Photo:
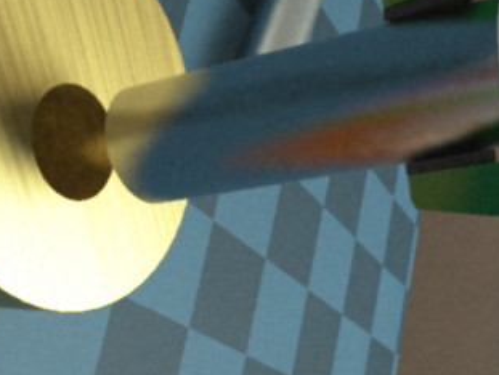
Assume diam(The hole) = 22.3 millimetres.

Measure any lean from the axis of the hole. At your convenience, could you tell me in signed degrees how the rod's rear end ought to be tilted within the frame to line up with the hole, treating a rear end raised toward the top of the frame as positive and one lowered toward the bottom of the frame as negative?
-7.6°
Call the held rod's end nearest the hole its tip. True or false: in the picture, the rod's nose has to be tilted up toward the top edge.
True
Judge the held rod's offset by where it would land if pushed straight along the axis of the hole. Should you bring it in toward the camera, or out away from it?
In toward the camera
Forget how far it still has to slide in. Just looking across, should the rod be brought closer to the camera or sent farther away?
closer
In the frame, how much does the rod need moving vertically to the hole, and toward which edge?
1.0 mm, toward the top edge
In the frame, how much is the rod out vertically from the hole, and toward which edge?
1.0 mm, toward the bottom edge
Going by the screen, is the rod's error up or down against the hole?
The error is down on the screen.
